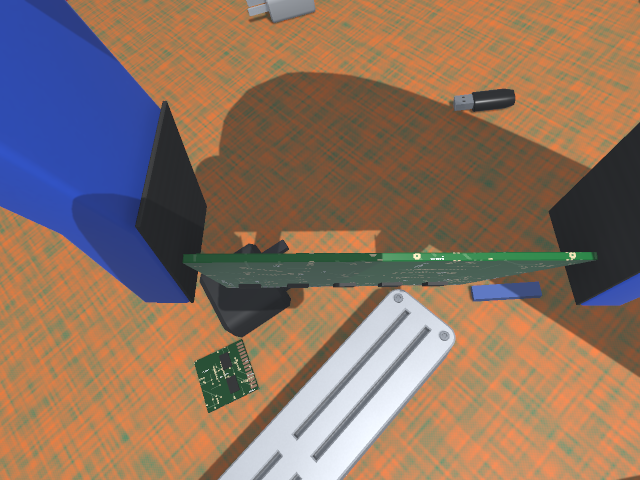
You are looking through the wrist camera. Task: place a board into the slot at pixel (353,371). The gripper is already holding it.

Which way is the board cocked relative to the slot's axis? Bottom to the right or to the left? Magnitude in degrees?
left, 15 degrees
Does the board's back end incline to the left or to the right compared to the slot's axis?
right
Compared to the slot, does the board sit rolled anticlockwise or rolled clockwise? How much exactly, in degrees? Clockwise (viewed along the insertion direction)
clockwise, 45 degrees
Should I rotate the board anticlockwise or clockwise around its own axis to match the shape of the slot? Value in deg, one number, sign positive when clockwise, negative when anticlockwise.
-45
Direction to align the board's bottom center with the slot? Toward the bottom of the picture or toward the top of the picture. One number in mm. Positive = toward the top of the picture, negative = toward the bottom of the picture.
-17.6
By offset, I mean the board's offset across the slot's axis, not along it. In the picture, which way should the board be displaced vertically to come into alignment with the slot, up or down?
Down
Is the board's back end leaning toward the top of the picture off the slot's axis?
no
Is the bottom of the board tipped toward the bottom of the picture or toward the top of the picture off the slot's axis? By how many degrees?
up, 15 degrees
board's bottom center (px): [346, 284]
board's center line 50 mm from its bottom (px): [382, 266]
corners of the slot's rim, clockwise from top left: [404, 310], [408, 313], [298, 437], [294, 432]
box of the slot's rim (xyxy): [294, 310, 408, 437]
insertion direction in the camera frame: [0.17, 0.42, 0.89]
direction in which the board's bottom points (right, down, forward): [-0.09, 0.18, 0.98]
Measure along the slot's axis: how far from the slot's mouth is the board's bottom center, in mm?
Hard to tell when looking along the axis: probably 59 to 81 mm. A side view would settle it.
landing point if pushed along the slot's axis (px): [363, 333]
